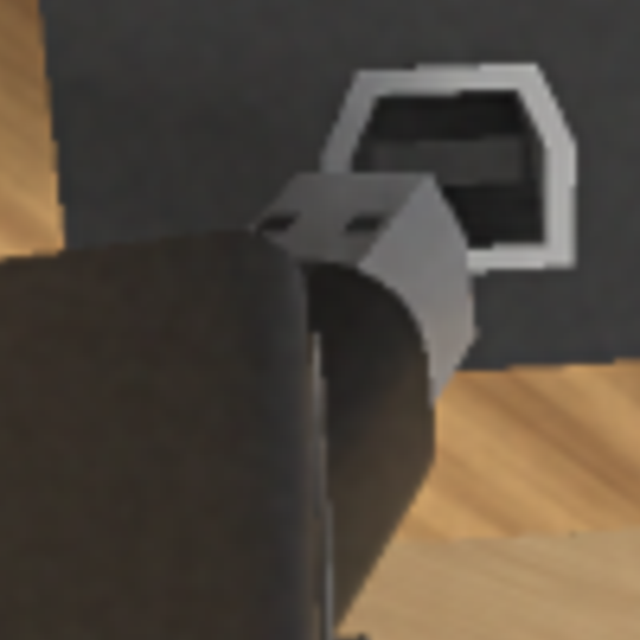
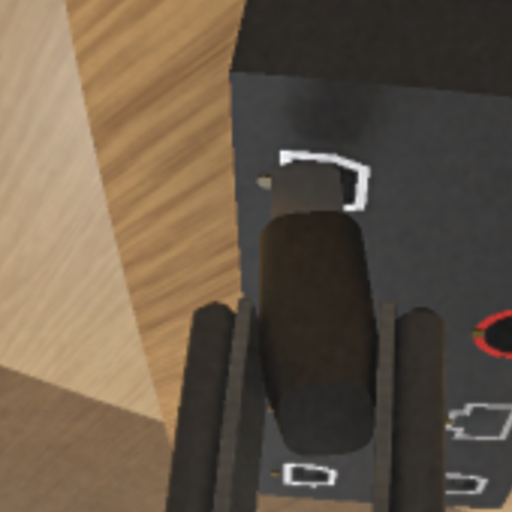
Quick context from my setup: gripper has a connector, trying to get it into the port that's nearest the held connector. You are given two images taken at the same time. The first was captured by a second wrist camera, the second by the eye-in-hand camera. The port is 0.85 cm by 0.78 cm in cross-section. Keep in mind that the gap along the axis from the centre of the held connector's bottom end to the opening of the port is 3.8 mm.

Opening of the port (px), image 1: [449, 172]
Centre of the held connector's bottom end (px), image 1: [375, 252]
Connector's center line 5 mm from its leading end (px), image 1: [337, 302]
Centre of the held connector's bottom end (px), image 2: [307, 191]
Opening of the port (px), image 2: [323, 184]
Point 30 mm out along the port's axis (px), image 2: [301, 422]
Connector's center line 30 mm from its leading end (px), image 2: [323, 386]
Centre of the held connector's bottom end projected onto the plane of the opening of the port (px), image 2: [310, 165]
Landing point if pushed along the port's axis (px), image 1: [374, 208]
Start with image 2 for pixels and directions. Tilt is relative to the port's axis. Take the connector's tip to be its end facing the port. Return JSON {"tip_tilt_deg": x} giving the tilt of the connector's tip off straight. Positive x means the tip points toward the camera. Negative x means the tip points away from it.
{"tip_tilt_deg": -18}
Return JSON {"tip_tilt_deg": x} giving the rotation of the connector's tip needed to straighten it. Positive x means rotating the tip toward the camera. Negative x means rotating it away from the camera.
{"tip_tilt_deg": 18}
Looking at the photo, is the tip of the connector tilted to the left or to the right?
To the left.
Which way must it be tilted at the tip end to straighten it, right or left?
right
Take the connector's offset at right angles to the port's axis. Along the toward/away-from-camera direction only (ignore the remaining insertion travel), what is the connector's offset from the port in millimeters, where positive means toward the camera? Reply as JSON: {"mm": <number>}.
{"mm": 3}
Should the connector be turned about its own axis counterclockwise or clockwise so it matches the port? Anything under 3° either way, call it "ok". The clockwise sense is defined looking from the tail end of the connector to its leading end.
Clockwise
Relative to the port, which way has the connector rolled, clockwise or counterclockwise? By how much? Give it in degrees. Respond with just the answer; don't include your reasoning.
Counterclockwise, 6°
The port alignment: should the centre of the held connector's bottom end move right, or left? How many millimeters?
Right, 2 mm
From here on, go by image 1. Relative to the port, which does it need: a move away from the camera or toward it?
toward
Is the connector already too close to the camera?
No
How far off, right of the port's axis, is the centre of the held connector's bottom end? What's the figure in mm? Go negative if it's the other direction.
-3
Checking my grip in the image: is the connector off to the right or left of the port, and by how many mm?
Left, 3 mm
